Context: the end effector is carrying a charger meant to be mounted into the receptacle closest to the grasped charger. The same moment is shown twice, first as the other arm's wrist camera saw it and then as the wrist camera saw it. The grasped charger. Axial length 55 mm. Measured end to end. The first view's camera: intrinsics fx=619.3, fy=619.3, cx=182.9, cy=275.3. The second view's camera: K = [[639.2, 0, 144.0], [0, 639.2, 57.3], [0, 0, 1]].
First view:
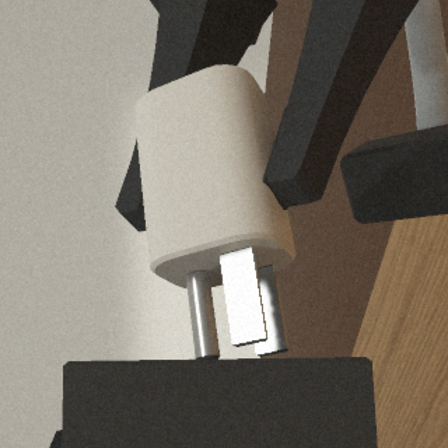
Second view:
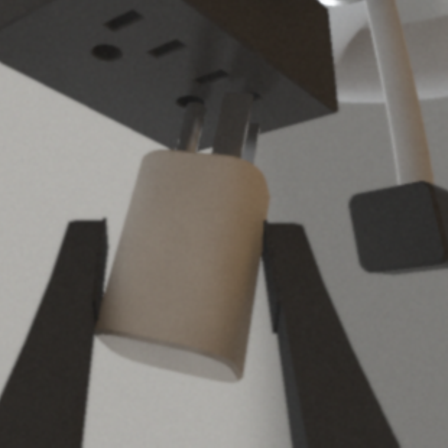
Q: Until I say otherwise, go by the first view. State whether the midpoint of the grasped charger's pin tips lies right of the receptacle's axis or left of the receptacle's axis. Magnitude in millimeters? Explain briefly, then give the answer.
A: Leading end at (236, 354), receptacle at (234, 362)
Gap along the axis ≈ 1.4 mm
Pushed straight in, it lands at (236, 362)
Its miss has a component of 2.9 px right
Scale that way ≈ 5.25 px/mm
Offset = 2.9 / 5.25 = 0.6 mm
Final answer: right, 0.6 mm

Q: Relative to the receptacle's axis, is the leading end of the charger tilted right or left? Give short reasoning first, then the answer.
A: Leading end at (236, 354)
50 mm back along its center line: (204, 125)
If it were straight, that would be at (229, 104)
The difference has a component of 26.6 px left
At about 4.82 px/mm, that's 26.6 / 4.82 = 5.5 mm
Its rear end leans asin(5.5 / 50) = 6° that way, so its leading end points right
Final answer: right

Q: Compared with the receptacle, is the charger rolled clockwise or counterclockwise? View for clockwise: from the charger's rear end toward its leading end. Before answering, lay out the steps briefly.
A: Across its leading end, its midline runs from (197, 362) to (278, 346)
Matched to the receptacle, that would run from (193, 359) to (279, 349)
So it's rolled about 26° clockwise
Final answer: clockwise

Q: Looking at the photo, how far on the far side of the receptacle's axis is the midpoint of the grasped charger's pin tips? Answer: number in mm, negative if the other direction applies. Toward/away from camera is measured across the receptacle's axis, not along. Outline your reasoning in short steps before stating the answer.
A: The first view: leading end at (236, 354), receptacle at (234, 362)
The second view: leading end at (221, 107), receptacle at (210, 95)
Let g be the gap along the axis, d the offset away from the first view's camera, and s the offset to the right in the first view
s ≈ 0.6 mm
In the first view it looks 1.5 mm out along the axis: 1.0 g - 0.03 d = 1.5
In the second view it looks 2.7 mm across the axis (right is positive): -0.53 d + 0.85 s = 2.7
Solving: g = 1.4 mm, d = -4.1 mm
Final answer: -4.1

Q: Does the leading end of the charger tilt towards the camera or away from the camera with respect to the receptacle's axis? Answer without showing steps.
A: towards

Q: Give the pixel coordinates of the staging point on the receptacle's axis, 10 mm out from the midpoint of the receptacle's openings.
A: (232, 311)

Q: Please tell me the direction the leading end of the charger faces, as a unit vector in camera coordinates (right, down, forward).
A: [0.11, 0.94, -0.33]

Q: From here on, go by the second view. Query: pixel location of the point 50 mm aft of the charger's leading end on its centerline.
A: (173, 330)

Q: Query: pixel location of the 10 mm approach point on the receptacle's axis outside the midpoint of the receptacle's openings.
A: (209, 135)

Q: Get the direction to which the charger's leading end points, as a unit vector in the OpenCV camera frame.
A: [0.25, -0.80, 0.55]

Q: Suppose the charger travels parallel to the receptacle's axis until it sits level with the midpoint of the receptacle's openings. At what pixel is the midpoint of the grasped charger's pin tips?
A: (221, 102)
